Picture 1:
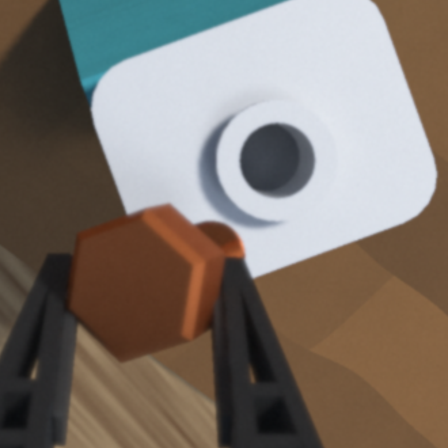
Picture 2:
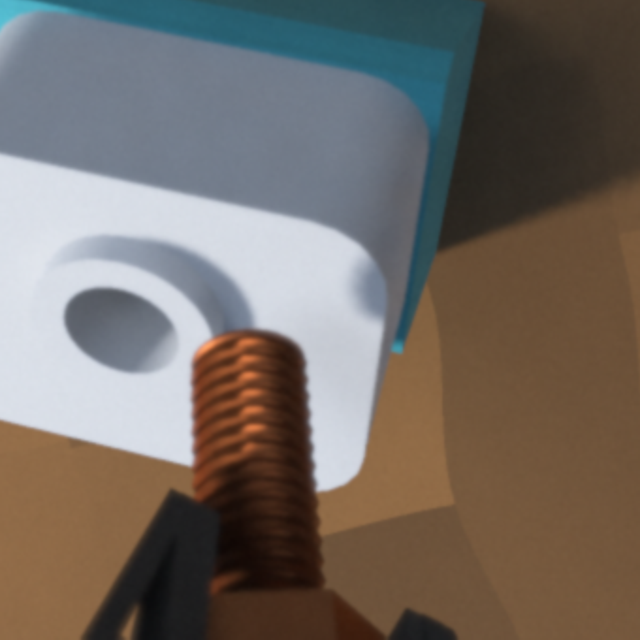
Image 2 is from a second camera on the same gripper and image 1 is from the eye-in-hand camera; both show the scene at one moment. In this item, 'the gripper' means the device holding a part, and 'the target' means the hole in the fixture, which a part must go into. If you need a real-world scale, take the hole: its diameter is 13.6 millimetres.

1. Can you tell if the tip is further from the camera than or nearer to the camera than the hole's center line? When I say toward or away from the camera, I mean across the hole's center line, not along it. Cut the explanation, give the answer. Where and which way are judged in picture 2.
nearer
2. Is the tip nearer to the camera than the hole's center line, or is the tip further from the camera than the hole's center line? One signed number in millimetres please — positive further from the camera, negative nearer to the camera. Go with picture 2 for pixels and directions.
-14
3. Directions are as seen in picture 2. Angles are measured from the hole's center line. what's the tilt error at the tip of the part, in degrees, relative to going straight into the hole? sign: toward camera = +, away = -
+3°
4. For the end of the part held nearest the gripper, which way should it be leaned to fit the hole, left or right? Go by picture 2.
left
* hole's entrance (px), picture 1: (277,160)
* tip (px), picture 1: (213,254)
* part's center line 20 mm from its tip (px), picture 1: (176,268)
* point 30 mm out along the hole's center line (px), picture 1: (301,168)
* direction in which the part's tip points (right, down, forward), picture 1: [0.32, -0.01, 0.95]
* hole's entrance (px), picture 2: (121,331)
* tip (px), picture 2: (248,359)
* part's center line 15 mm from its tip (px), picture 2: (255,494)
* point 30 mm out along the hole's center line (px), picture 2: (18,556)
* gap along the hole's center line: 9 mm
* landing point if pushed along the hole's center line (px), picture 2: (270,298)
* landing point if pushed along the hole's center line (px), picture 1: (210,248)
